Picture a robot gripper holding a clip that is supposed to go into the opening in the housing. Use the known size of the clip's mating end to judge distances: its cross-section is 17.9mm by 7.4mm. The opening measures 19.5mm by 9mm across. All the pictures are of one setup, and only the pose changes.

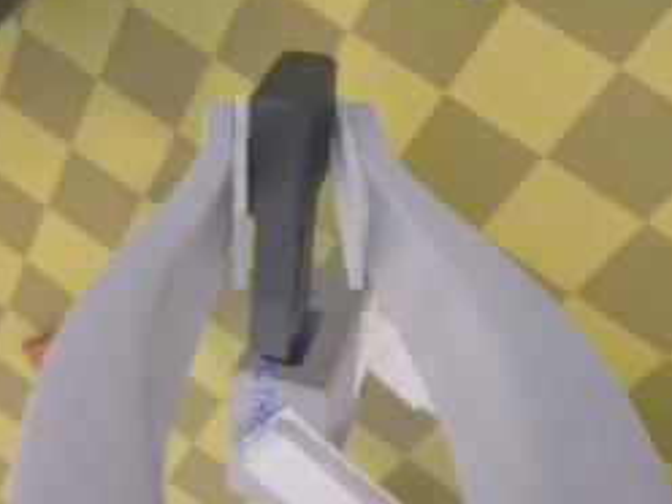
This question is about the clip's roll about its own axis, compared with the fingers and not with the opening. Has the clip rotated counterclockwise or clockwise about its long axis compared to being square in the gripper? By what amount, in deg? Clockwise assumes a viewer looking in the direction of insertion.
17 degrees clockwise
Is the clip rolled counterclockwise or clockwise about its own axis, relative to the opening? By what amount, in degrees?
3 degrees counterclockwise
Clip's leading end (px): (279,327)
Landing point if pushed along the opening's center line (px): (278,362)

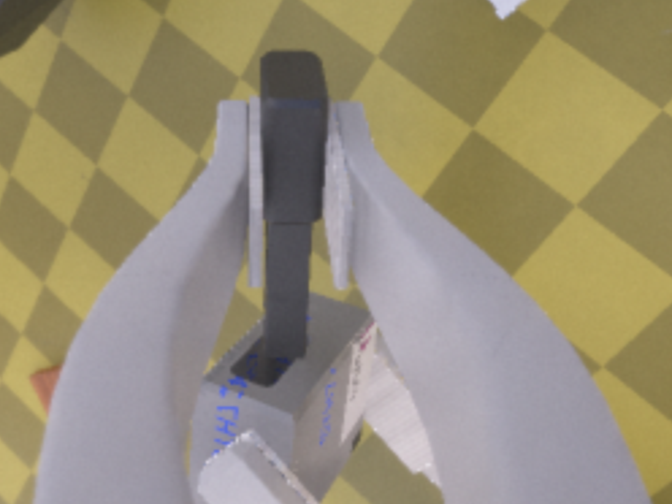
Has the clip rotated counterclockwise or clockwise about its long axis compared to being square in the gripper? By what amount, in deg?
0 degrees
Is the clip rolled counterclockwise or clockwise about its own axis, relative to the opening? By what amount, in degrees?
28 degrees counterclockwise
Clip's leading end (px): (283,329)
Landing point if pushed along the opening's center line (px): (281,345)
